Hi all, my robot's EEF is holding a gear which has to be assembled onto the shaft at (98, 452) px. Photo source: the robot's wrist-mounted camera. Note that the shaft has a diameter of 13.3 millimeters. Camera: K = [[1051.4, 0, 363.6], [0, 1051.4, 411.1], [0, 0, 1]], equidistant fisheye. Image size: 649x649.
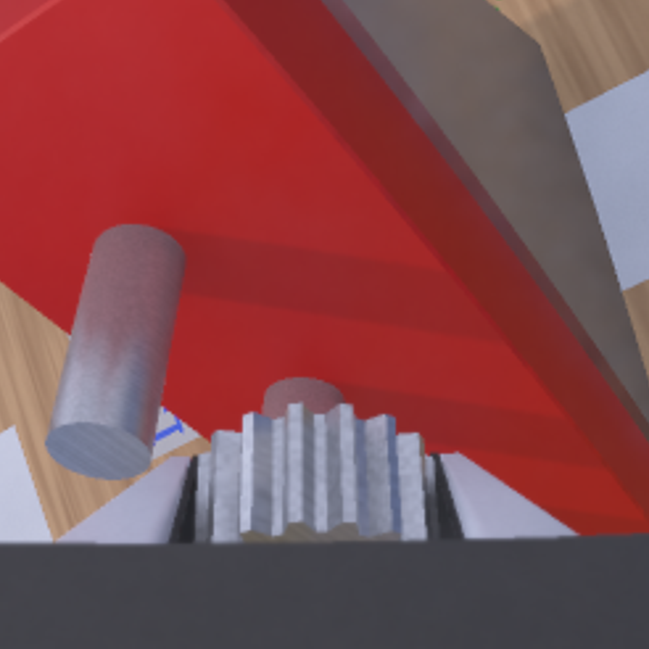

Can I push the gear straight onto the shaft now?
Not yet. Swing the gear's tail end 4° to the left, pivoting on its leading end. Shift the gear 26.0 mm to the left and 7.6 mm further from the camera. Then push it straight on.
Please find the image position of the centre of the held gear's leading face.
x=315, y=470
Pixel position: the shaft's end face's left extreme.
x=45, y=444
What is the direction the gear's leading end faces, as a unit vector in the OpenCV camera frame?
[-0.04, -0.82, 0.57]
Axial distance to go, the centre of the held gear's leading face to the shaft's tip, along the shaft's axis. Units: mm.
2.8 mm
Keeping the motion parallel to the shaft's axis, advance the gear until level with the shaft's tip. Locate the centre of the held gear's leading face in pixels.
x=316, y=449
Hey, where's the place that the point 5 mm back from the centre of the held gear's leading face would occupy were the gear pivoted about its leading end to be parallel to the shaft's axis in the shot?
x=312, y=508
